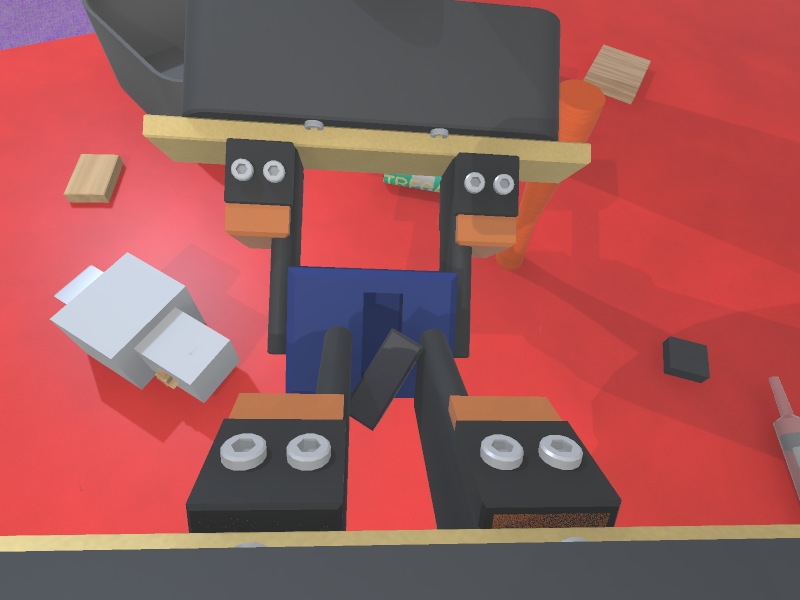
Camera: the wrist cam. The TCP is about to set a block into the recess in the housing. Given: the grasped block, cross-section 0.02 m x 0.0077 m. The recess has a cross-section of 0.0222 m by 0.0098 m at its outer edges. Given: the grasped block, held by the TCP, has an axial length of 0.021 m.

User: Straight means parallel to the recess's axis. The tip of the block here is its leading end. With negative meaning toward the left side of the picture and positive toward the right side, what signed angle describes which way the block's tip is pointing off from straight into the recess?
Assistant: +9°
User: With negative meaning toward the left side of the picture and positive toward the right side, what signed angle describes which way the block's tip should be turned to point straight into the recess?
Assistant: -9°
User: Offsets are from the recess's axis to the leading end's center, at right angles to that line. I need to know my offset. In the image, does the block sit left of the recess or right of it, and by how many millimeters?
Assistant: Right of it, 2.0 mm
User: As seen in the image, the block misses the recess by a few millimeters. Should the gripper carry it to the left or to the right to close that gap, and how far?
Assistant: To the left, 2.0 mm
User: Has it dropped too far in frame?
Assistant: Yes
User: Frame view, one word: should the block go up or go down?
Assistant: up
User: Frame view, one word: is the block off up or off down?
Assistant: down
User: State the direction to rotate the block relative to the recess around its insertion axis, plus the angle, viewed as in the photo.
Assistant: counterclockwise, 30°
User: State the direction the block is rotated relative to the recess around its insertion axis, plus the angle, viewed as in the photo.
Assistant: clockwise, 30°
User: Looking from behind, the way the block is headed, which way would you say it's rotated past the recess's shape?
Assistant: Clockwise.
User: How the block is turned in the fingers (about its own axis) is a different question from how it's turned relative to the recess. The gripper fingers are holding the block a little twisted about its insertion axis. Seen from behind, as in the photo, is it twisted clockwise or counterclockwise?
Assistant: Clockwise
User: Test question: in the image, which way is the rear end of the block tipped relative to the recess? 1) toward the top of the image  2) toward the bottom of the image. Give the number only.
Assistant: 1
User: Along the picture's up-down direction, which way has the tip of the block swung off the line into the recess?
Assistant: Downward
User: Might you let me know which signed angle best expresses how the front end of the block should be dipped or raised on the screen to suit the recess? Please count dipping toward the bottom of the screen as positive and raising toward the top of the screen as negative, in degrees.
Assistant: -11°
